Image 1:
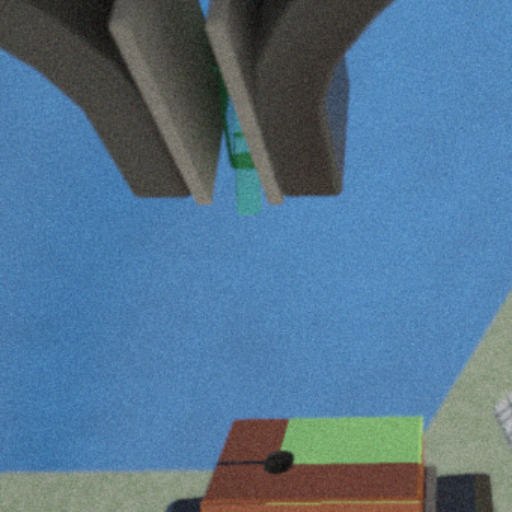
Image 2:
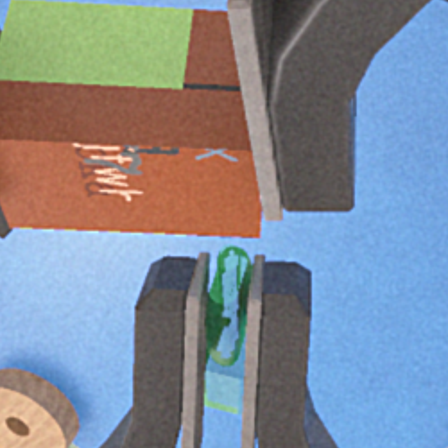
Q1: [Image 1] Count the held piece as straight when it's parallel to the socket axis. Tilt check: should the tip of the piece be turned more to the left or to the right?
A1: right
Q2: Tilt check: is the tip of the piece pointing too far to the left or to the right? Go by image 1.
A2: left
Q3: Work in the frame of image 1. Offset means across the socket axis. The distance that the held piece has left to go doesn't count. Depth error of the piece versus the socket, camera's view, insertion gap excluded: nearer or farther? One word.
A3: farther
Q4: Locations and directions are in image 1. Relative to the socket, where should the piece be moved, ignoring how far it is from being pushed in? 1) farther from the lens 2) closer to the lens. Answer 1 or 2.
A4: 2
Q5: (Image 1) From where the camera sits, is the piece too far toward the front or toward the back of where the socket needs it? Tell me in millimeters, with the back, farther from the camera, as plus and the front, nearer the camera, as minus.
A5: +7 mm
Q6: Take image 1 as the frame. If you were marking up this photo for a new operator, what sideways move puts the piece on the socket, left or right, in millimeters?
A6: Right, 1 mm
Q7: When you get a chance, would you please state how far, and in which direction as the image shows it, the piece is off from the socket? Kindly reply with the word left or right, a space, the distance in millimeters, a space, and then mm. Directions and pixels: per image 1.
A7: left 1 mm
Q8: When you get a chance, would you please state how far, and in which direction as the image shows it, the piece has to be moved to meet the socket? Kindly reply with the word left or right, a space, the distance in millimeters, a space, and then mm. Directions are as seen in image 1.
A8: right 1 mm
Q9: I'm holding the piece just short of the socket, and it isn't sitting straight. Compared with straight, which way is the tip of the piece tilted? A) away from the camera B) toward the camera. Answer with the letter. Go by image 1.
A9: B
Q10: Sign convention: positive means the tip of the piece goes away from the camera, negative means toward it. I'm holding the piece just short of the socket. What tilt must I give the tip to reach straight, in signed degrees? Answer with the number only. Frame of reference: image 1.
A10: 4
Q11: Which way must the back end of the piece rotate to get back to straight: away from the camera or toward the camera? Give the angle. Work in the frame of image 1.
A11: Toward the camera, 4°
